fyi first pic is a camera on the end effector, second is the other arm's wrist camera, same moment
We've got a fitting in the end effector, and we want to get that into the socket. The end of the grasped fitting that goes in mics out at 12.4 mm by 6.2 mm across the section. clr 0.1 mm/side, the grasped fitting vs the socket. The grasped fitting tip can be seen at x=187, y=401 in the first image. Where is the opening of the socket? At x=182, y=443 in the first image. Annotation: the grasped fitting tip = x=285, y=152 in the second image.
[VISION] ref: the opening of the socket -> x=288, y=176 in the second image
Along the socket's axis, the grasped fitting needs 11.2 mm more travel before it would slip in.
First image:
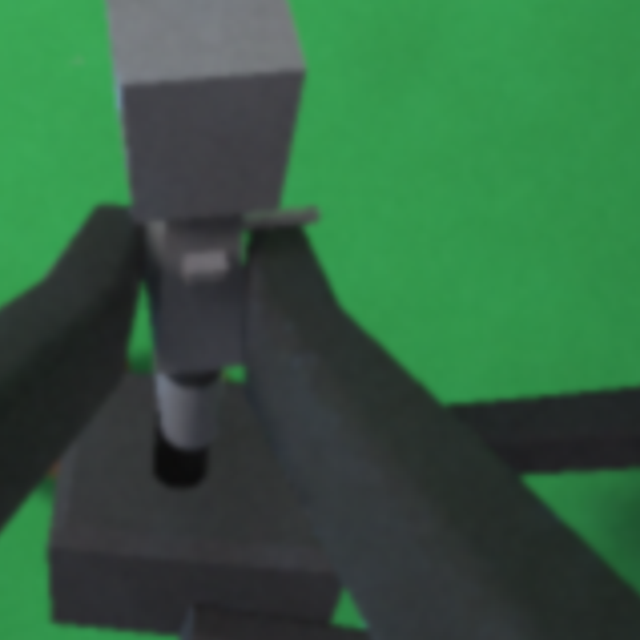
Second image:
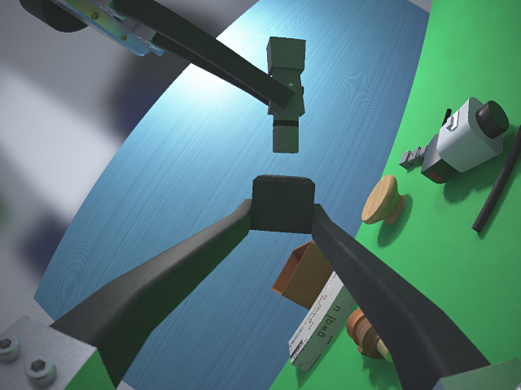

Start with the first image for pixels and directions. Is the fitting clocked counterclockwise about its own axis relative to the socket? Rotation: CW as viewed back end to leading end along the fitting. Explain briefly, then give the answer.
Across its leading end, its midline runs from x=160, y=404 to x=214, y=399
Matched to the socket, that would run from x=160, y=399 to x=214, y=403
So it's rolled about 12° counterclockwise
So: Yes

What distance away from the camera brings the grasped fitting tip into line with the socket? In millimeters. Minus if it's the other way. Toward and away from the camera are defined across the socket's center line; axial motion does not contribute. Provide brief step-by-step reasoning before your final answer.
The first image: leading end at x=187, y=401, socket at x=182, y=443
The second image: leading end at x=285, y=152, socket at x=288, y=176
Let g be the gap along the axis, d the offset away from the first image's camera, and s the offset to the right in the first image
s ≈ 0.1 mm
In the first image it looks 4.5 mm out along the axis: 0.54 g + 0.84 d = 4.5
In the second image it looks 11.2 mm out along the axis: 1.0 g - 0.03 s = 11.2
Solving: g = 11.2 mm, d = -1.8 mm
So: 1.8

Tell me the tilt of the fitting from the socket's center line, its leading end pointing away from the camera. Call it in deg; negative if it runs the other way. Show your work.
If it were straight, the fitting would be seen about 35° from end-on
It's seen about 32° from end-on
Its back end leans 35 - 32 = 3° towards the camera, so its leading end points away from the camera
So: 3

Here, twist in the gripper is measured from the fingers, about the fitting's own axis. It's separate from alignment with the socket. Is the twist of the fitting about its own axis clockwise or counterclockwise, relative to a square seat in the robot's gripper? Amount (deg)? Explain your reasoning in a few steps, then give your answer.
Across its leading end, its midline runs from x=160, y=404 to x=214, y=399
Square in the fingers, that would run from x=160, y=399 to x=214, y=403
So it's rolled about 12° counterclockwise
So: Counterclockwise, 12°

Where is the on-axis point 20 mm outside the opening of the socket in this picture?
x=192, y=338

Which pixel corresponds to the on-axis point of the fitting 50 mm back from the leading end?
x=195, y=64

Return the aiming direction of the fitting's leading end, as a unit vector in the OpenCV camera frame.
[0.03, 0.67, 0.74]

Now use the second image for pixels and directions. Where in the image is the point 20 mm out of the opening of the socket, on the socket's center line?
x=290, y=134

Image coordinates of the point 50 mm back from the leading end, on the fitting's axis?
x=285, y=55

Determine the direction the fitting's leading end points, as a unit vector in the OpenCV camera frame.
[-0.02, 1.00, 0.06]

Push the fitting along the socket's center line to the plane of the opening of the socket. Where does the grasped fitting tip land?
x=284, y=176

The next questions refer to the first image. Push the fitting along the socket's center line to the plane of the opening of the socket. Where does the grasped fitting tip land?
x=181, y=457

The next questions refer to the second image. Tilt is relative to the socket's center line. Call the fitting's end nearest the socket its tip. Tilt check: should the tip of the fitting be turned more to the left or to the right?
left
